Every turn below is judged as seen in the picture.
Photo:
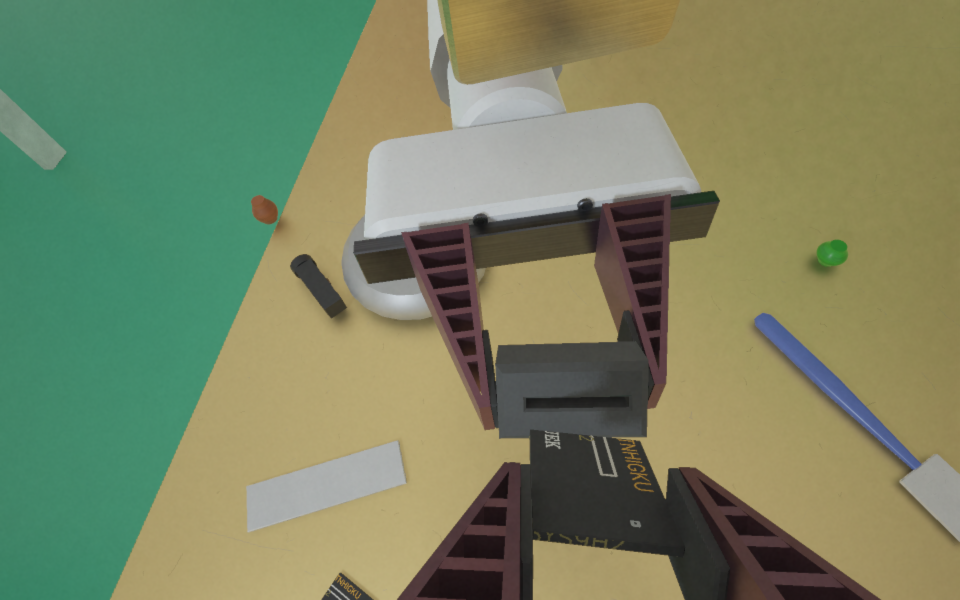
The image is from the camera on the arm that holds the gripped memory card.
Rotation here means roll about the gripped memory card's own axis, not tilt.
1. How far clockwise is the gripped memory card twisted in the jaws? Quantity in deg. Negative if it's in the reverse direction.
5
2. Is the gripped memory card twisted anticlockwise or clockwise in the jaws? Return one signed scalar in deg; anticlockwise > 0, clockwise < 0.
-5
